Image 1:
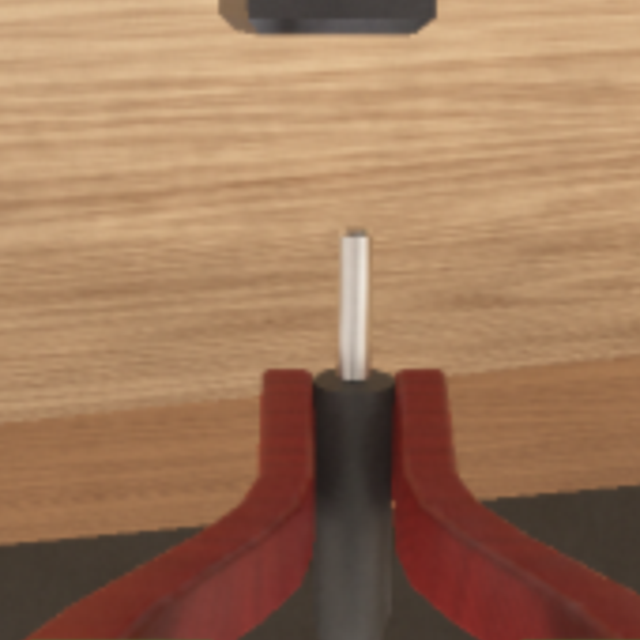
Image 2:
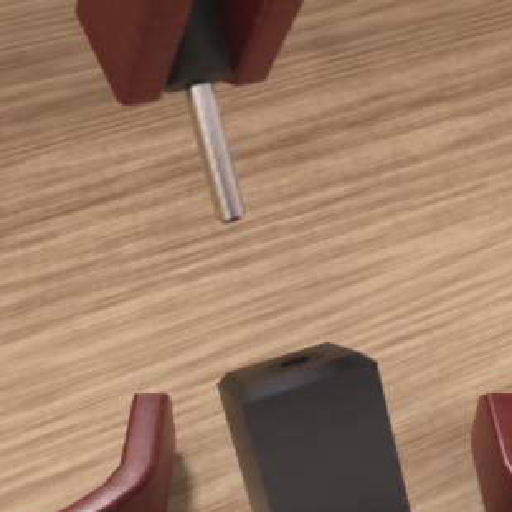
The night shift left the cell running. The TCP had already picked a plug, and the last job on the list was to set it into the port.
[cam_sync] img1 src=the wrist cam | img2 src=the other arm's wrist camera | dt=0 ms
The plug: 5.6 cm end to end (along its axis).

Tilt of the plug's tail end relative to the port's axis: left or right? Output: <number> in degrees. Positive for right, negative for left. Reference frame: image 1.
0
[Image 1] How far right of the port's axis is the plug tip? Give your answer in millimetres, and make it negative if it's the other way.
+4
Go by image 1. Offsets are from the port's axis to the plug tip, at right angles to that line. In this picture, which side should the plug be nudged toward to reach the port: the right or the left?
It should be nudged toward the left.
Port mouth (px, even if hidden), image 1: [320, 33]
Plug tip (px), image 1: [356, 228]
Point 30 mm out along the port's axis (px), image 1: [319, 303]
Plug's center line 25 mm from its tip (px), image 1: [353, 435]
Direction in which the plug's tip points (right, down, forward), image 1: [0.00, -0.95, -0.32]
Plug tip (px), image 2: [232, 222]
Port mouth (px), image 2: [294, 362]
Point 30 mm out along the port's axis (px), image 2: [241, 149]
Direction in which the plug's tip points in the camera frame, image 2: [0.24, 0.94, 0.24]
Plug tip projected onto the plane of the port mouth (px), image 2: [271, 371]
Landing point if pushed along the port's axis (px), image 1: [359, 33]
